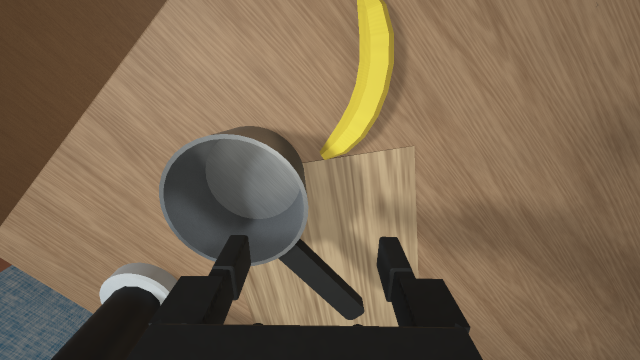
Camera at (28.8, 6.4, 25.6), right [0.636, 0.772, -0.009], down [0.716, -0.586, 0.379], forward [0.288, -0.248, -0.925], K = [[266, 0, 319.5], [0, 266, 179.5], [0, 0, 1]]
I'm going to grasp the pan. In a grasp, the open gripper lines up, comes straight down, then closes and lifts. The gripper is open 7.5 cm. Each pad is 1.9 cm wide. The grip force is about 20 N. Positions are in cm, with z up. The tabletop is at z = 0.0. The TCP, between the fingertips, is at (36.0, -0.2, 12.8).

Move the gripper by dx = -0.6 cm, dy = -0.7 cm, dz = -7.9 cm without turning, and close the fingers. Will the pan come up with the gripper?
Yes

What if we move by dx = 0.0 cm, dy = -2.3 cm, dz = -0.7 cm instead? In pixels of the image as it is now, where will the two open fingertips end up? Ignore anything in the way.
(227, 262) and (345, 263)

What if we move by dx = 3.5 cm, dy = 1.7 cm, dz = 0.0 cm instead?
(310, 273) and (433, 274)

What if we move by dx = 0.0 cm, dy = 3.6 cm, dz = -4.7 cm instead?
(302, 183) and (407, 184)

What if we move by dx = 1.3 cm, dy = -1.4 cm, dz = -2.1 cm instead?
(257, 253) and (366, 254)

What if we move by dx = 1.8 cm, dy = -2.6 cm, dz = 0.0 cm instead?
(242, 290) and (360, 291)

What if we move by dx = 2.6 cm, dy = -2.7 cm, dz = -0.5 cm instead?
(250, 293) and (364, 294)

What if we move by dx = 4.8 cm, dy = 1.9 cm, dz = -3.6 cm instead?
(325, 247) and (426, 248)
